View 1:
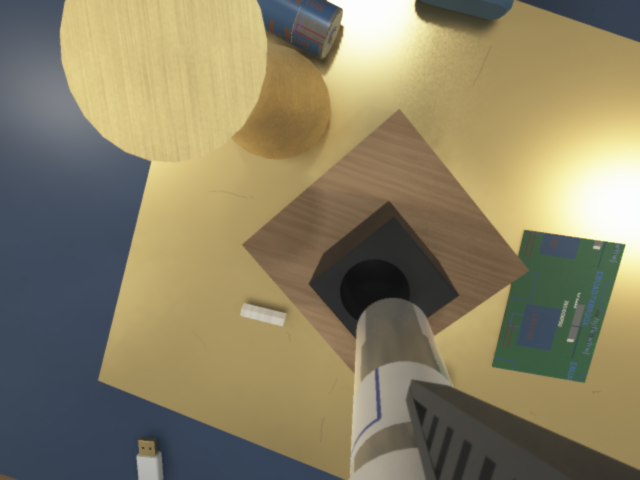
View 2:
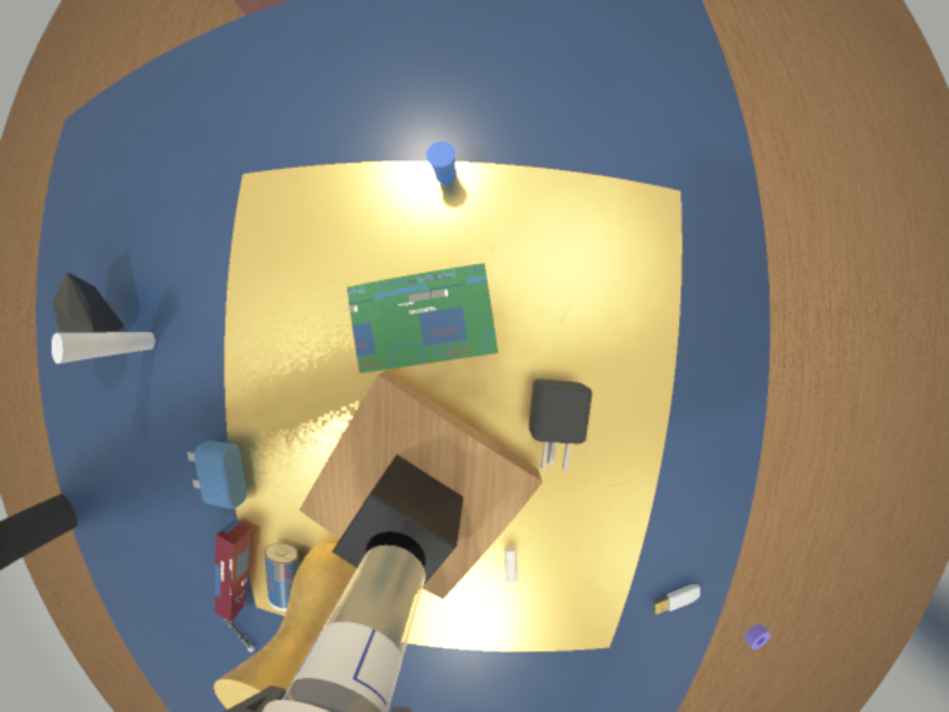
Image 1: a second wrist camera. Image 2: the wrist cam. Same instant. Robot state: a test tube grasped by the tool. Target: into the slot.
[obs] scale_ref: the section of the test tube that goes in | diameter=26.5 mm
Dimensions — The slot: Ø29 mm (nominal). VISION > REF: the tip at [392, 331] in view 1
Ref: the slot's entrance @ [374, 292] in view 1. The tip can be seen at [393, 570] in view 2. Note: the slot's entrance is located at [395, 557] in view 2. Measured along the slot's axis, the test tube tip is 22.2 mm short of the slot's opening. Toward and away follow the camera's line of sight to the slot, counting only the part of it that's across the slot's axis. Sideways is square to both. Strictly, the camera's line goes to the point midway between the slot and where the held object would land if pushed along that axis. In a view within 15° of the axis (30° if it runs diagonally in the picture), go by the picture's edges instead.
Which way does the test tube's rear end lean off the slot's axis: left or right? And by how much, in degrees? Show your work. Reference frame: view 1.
Tip at [392, 331]
50 mm back along its center line: [406, 414]
If it were straight, that would be at [402, 416]
The difference has a component of 4.2 px right
At about 4.07 px/mm, that's 4.2 / 4.07 = 1.0 mm
Its rear end leans asin(1.0 / 50) = 1° that way, so its tip points left
Answer: 1 degree right

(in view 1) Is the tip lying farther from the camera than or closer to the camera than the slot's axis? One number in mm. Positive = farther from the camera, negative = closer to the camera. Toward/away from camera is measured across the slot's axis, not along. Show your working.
View 1: tip at [392, 331], slot at [374, 292]
View 2: tip at [393, 570], slot at [395, 557]
Let g be the gap along the axis, d the offset away from view 1's camera, and s the offset to the right in view 1
s ≈ 6.1 mm
In view 1 it looks 14.0 mm out along the axis: 0.33 g + 0.94 d - 0.05 s = 14.0
In view 2 it looks 5.8 mm out along the axis: 0.6 g - 0.54 d - 0.59 s = 5.8
Solving: g = 22.3 mm, d = 7.4 mm
Answer: 7.4

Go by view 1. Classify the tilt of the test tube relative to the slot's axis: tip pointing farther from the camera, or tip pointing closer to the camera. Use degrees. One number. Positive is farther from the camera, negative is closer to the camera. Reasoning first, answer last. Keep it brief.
Tip at [392, 331]
50 mm back along its center line: [406, 414]
If it were straight, that would be at [402, 416]
The difference has a component of 1.6 px closer to the camera
At about 3.58 px/mm, that's 1.6 / 3.58 = 0.4 mm
Its rear end leans asin(0.4 / 50) = 0° that way
Answer: 0
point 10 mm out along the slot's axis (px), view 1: [374, 301]
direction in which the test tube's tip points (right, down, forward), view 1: [0.10, -0.20, 0.97]
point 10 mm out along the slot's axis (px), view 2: [390, 568]
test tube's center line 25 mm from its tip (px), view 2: [377, 608]
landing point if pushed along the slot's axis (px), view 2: [403, 543]
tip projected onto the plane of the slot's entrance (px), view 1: [390, 308]

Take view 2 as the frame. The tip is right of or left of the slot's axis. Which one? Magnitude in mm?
1.4 mm right

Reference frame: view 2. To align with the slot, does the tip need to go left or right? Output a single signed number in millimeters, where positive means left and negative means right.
1.4

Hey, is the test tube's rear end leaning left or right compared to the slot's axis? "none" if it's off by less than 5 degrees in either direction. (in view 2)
none

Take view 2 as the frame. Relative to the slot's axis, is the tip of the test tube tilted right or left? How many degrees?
1 degree right
